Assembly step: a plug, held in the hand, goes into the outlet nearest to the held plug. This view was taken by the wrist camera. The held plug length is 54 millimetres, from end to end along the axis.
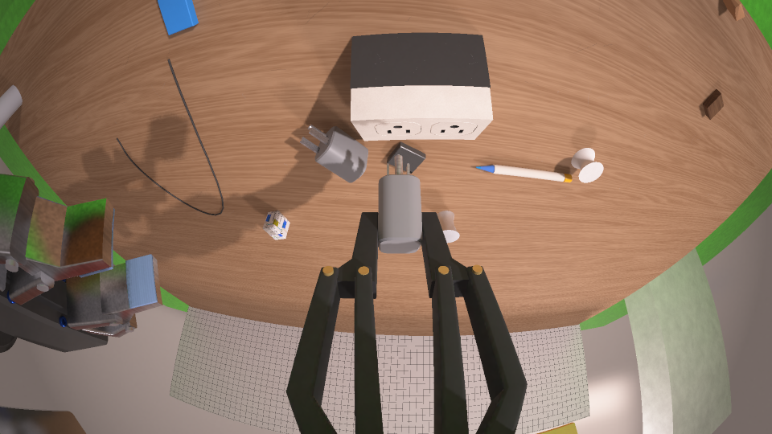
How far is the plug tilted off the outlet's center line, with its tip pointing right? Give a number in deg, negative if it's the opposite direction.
0
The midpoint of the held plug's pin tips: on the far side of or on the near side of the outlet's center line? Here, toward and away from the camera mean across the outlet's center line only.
near side
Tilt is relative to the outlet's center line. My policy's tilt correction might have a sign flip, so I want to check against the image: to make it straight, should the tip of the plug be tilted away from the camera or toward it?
The tip should be tilted toward the camera.
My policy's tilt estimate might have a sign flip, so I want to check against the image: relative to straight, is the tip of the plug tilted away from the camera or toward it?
The tip is tilted away from the camera.
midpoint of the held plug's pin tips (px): (398, 161)
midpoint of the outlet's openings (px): (398, 129)
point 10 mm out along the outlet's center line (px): (398, 143)
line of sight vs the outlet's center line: 74 degrees
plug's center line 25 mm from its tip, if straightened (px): (398, 202)
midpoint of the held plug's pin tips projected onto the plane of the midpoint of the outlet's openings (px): (397, 124)
